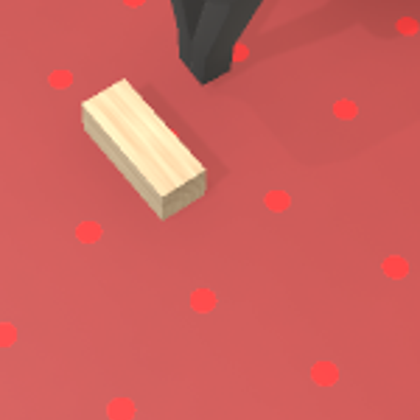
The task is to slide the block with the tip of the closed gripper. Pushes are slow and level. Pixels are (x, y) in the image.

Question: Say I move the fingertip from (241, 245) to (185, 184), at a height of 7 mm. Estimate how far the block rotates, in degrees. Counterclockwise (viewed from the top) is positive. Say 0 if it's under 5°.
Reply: 0
